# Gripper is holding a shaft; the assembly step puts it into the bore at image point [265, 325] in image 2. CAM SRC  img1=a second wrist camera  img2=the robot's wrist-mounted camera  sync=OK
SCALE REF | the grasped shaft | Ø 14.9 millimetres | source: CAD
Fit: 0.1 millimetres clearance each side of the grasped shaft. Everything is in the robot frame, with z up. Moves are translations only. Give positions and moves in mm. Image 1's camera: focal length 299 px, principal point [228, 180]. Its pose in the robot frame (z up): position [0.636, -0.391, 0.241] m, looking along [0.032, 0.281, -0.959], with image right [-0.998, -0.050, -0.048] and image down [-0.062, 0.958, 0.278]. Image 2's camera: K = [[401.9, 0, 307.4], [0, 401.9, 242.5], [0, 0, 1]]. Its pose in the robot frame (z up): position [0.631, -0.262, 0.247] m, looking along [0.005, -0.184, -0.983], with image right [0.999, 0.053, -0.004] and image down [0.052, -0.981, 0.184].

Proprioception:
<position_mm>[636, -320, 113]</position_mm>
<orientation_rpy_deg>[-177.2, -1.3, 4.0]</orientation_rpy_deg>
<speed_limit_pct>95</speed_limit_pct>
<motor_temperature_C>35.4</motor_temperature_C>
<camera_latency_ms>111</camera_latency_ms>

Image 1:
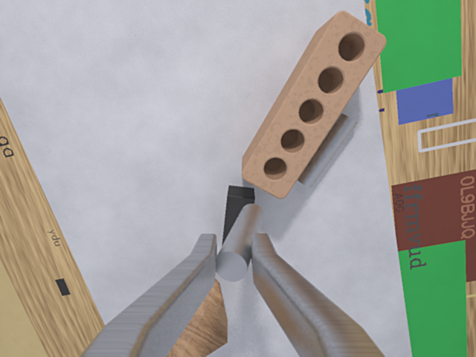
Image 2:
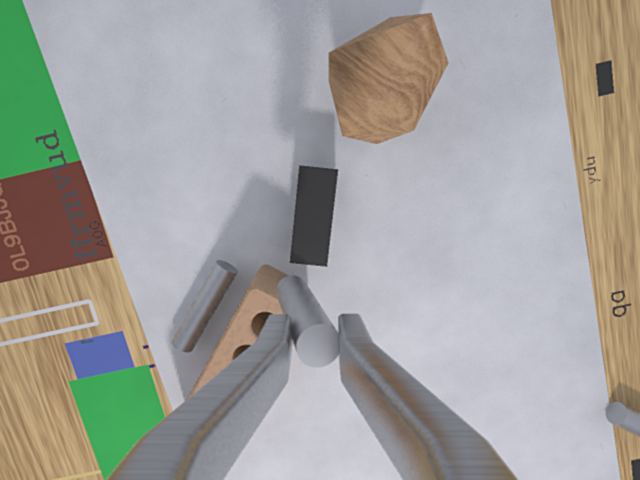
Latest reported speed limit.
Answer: 95%
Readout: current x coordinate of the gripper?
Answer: 636 mm
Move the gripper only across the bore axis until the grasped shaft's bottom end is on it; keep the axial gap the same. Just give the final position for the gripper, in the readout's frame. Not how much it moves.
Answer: [622, -346, 113]
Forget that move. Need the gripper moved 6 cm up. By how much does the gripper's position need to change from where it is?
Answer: [0, 0, 60]
